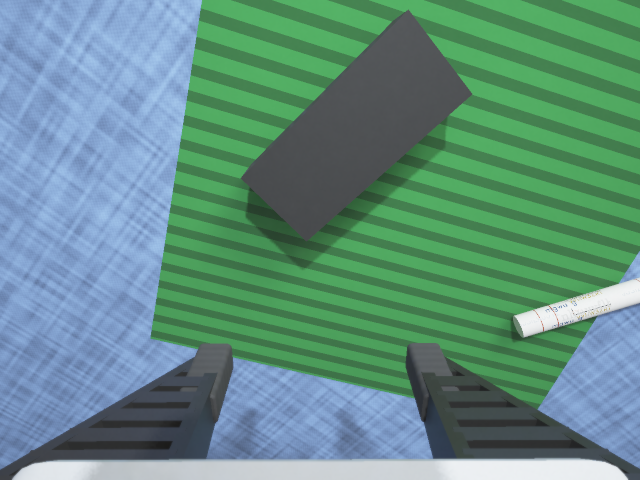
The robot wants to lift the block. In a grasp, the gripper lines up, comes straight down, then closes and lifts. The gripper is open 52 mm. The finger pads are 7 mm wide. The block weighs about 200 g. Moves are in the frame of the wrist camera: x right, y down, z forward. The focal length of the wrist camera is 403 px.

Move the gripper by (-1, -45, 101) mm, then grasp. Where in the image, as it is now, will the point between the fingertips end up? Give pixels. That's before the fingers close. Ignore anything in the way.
(317, 221)

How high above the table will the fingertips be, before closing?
41 mm

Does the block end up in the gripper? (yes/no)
no

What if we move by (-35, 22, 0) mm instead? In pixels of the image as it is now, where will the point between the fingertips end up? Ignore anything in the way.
(204, 428)

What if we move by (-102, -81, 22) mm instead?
(32, 110)
